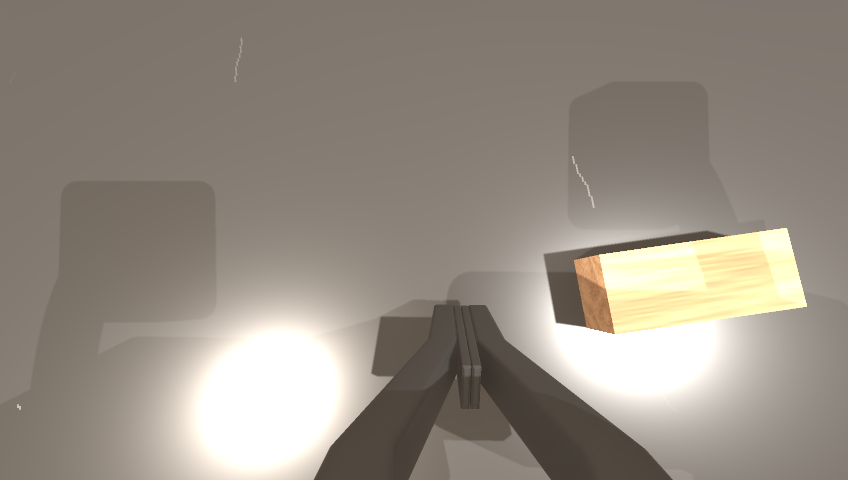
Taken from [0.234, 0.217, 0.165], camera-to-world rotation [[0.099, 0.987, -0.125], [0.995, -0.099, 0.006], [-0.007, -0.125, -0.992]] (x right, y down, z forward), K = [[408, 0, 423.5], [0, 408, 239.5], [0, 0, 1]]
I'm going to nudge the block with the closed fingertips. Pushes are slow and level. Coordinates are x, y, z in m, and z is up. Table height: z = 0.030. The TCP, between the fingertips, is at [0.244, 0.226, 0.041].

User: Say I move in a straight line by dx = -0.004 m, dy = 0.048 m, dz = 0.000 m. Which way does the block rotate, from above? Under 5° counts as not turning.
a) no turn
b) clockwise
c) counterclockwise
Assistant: a

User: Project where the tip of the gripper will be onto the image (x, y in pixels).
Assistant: [617, 292]

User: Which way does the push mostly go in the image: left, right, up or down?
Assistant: right

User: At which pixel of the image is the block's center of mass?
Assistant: [680, 281]

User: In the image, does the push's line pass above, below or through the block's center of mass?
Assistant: Through it
